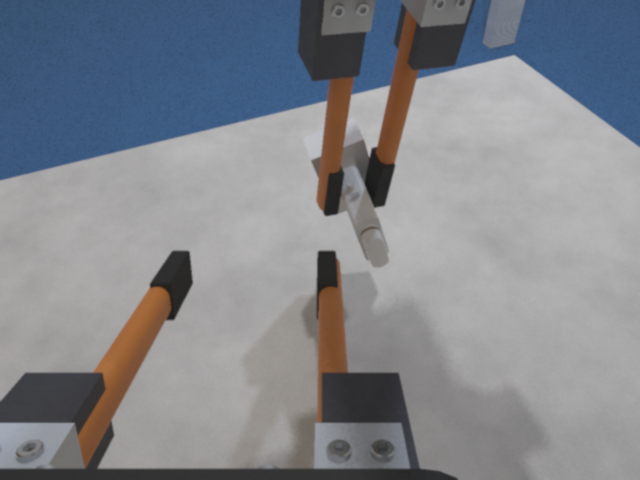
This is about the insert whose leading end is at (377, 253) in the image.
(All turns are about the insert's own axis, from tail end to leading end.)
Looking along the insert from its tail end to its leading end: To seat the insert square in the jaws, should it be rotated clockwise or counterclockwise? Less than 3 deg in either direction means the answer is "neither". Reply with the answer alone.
counterclockwise
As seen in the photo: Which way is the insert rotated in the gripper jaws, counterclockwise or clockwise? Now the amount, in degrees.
counterclockwise, 21.0 deg
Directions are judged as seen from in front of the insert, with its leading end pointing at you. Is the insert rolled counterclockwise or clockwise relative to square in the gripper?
counterclockwise
